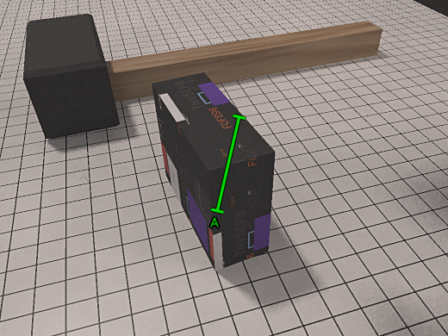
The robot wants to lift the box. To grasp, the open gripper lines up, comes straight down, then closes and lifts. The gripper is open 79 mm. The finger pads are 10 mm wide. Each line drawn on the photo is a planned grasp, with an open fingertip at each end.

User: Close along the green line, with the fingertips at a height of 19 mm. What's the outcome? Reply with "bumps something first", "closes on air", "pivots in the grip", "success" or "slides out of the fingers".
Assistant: bumps something first
